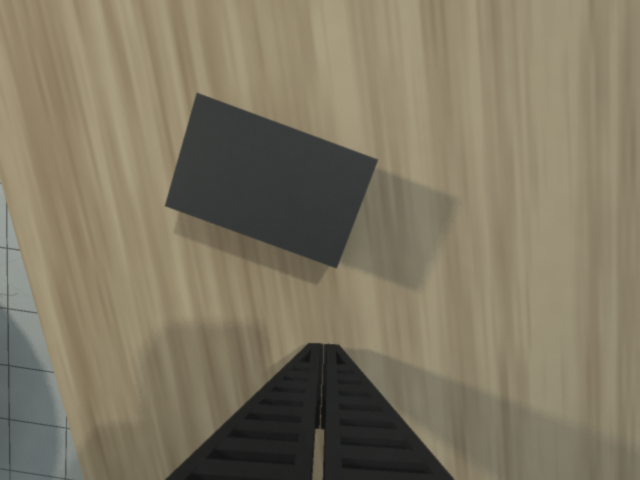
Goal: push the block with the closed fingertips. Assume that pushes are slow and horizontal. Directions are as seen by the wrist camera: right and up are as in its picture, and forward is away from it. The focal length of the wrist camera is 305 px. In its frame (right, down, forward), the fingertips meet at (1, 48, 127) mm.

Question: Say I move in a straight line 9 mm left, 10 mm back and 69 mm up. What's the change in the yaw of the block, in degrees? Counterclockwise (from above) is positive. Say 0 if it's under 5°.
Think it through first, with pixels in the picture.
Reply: The push goes from (323, 354) to (300, 184).
In the picture, it goes mostly up.
The center of mass is at (275, 184).
The push's line passes right of the center of mass.
Pushing up, right of the center of mass, turns it counterclockwise.
Answer: 24
